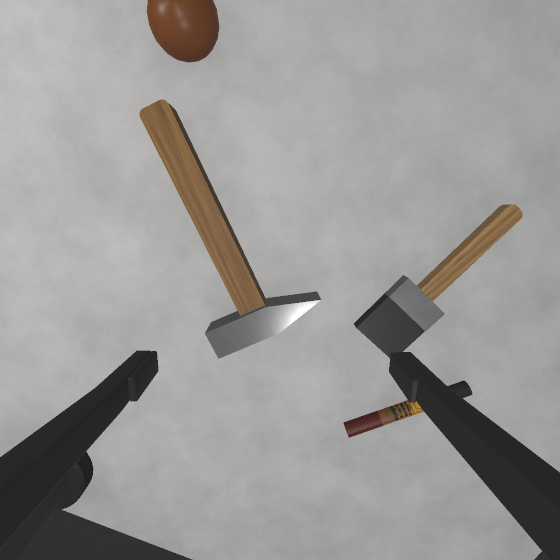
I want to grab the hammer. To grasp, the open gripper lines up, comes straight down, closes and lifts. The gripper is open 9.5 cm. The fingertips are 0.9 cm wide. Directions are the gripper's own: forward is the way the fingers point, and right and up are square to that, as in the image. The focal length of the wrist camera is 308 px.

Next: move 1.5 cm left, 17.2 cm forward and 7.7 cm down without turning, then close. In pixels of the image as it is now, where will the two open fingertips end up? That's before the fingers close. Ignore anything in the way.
(212, 347) and (306, 347)

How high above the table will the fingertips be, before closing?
1.7 cm

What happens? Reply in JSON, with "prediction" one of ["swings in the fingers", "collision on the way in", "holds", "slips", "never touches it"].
{"prediction": "slips"}
